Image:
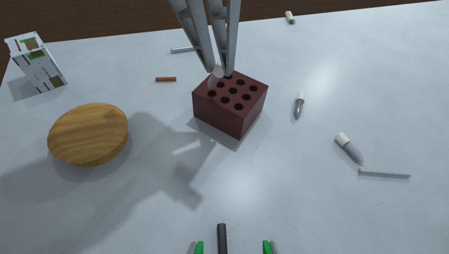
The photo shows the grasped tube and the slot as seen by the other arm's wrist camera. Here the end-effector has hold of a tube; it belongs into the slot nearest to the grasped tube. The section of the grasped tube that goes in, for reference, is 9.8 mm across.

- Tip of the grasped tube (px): [209, 88]
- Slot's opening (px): [211, 93]
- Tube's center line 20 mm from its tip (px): [215, 77]
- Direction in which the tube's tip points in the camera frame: [-0.40, 0.41, 0.82]
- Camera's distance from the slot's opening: 27.1 cm
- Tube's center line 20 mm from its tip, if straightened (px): [209, 74]
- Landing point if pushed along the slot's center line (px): [209, 93]

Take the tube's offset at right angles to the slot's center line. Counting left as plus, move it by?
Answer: -3.2 mm

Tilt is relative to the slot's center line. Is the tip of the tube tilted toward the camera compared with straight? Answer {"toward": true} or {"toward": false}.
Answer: {"toward": false}

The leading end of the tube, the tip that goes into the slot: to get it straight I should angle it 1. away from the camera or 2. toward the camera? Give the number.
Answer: 2

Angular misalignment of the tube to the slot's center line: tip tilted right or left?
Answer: Left

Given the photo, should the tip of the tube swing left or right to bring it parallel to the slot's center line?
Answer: Right
